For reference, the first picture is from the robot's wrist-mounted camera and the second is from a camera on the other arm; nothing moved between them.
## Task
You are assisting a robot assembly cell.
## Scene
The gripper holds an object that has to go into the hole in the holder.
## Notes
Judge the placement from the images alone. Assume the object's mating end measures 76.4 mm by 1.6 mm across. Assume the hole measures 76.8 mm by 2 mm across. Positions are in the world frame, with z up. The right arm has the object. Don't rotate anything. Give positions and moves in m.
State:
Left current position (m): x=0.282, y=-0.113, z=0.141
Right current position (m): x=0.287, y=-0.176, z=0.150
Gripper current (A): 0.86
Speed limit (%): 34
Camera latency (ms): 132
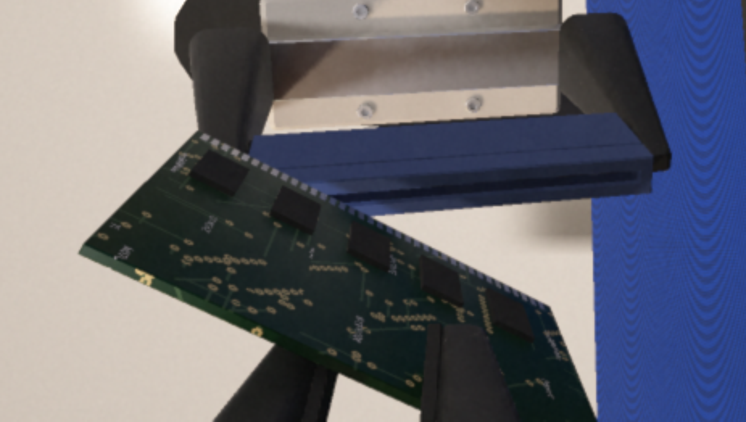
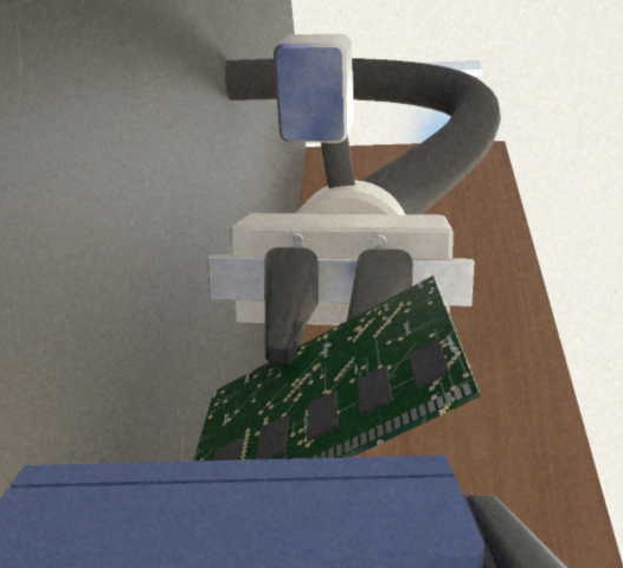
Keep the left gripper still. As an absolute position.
x=0.282, y=-0.113, z=0.141
